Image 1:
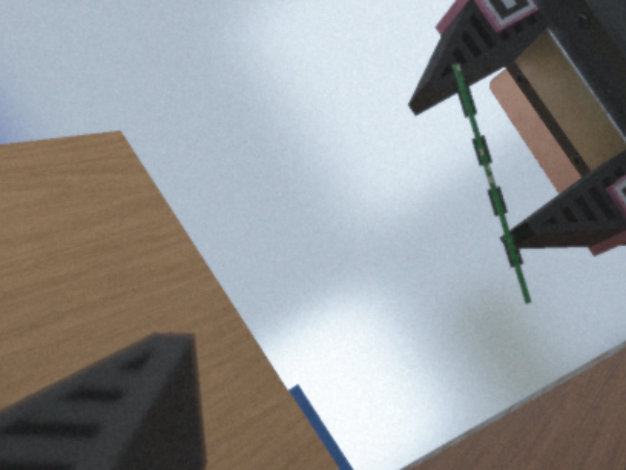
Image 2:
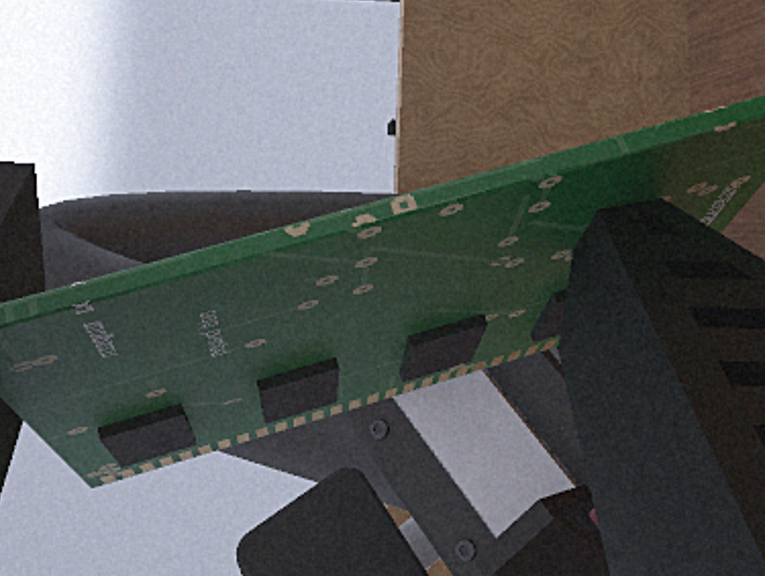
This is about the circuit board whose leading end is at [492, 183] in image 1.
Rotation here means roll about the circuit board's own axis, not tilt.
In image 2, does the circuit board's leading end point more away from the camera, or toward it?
away
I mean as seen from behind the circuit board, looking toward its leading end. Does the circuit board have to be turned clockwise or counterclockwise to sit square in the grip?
clockwise
